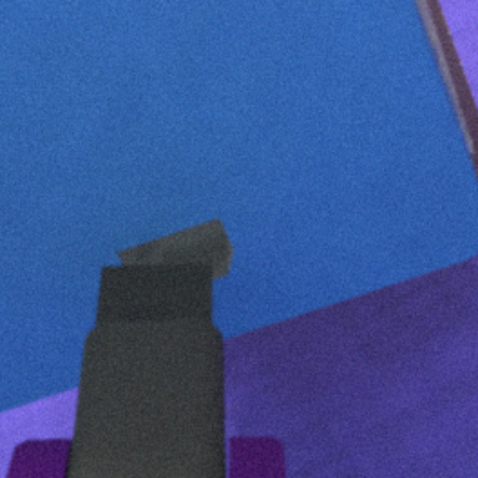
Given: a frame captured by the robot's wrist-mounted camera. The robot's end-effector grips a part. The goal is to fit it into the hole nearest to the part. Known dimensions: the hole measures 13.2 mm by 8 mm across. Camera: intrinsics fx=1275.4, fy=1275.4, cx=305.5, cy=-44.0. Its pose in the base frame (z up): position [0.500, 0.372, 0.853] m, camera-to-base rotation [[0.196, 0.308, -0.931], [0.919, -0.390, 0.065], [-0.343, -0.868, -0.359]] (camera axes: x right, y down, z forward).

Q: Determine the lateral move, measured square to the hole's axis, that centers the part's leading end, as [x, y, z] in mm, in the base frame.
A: [0.4, 2.3, -0.5]

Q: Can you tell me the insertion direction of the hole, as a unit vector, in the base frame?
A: [-0.99, 0.17, 0.00]

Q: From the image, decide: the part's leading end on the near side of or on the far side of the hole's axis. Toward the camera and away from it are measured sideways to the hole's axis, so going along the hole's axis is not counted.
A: far side

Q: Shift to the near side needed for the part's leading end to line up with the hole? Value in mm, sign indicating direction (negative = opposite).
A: 1

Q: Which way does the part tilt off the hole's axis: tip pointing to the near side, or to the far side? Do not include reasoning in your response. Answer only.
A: near side

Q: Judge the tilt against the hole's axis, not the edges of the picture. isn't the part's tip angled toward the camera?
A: yes

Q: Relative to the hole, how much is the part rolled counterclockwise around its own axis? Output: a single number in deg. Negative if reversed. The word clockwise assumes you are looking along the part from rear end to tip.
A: -21

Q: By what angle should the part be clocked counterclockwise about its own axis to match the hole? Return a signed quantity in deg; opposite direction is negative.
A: 21

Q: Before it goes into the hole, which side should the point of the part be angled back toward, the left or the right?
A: It should be angled back toward the right.

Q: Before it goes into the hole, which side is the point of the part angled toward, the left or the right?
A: It's angled toward the left.

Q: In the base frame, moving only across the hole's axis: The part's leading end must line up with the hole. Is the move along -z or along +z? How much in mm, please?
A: 0 mm

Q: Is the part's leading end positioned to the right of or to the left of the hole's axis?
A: left

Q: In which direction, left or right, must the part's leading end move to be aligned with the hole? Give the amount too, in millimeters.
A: 2 mm right

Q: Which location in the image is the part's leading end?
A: [158, 289]

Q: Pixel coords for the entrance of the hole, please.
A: [180, 261]

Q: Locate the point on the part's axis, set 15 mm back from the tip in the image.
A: [153, 382]

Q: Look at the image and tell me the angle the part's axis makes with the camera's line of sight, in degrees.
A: 40

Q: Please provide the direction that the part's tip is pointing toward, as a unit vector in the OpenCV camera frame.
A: [-0.07, -0.42, 0.90]

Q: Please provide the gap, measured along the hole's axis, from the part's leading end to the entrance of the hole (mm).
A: 5

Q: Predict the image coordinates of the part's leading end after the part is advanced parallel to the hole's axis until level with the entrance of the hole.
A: [160, 264]

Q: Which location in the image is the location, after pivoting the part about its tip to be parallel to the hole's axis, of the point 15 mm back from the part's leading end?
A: [148, 375]
